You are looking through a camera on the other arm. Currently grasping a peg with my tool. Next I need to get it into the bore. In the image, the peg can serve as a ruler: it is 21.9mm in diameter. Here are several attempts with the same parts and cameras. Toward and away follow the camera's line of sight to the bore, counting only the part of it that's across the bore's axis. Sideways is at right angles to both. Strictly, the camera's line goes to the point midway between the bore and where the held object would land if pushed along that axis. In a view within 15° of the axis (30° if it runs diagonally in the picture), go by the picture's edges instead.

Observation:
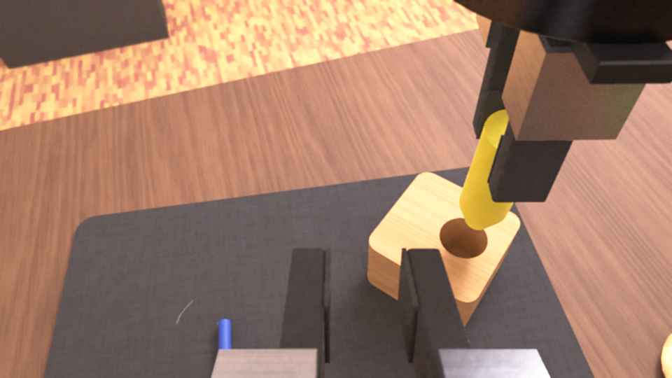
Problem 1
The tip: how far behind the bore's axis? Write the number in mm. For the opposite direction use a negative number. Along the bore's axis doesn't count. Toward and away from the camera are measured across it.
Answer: 5.4
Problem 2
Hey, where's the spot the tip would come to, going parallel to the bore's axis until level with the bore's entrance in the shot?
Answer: (473, 231)

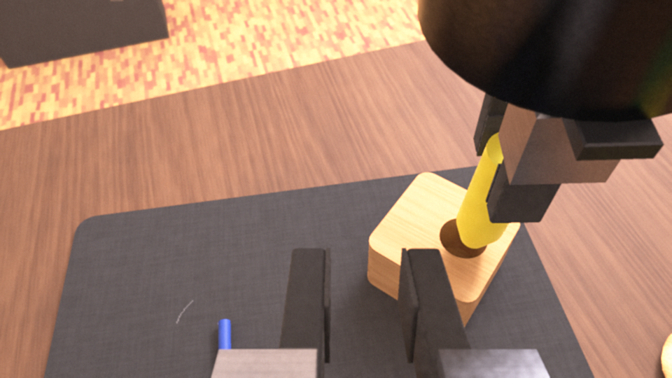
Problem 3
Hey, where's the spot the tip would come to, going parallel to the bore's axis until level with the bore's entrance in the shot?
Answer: (472, 239)

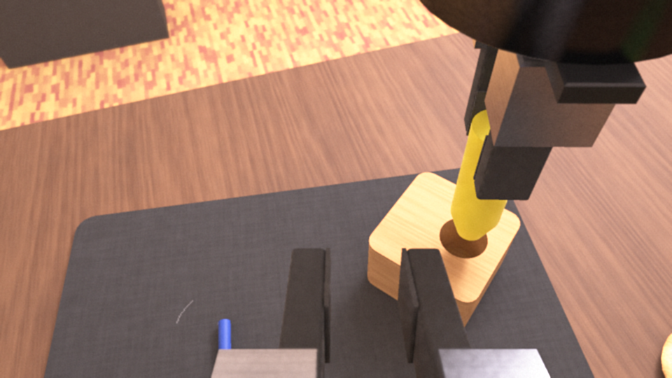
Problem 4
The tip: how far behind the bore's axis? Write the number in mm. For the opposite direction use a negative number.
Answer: -0.9
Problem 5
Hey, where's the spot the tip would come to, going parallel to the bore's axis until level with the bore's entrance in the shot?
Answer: (466, 240)

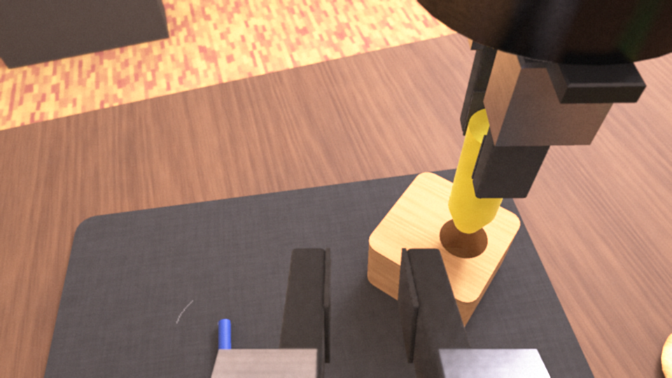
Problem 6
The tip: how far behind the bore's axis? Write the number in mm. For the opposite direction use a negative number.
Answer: 3.9
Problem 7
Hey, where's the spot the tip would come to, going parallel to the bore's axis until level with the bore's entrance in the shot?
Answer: (464, 231)

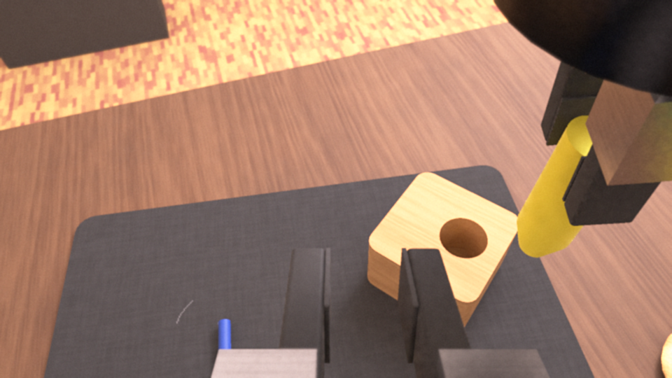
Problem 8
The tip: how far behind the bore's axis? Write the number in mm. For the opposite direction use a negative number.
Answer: -6.5
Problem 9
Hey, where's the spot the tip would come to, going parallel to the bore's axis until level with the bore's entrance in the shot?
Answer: (517, 273)

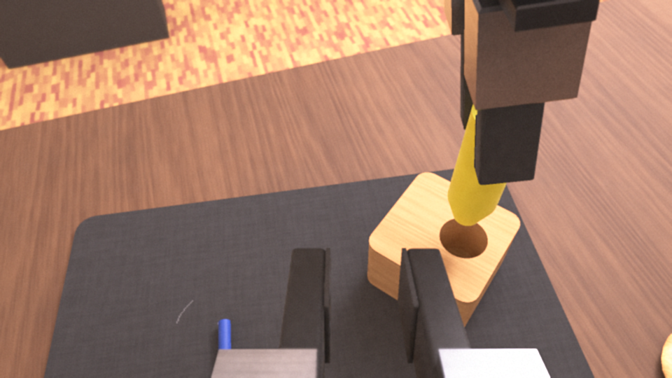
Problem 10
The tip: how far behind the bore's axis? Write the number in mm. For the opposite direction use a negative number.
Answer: 2.4
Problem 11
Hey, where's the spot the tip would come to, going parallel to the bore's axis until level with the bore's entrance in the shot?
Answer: (460, 232)
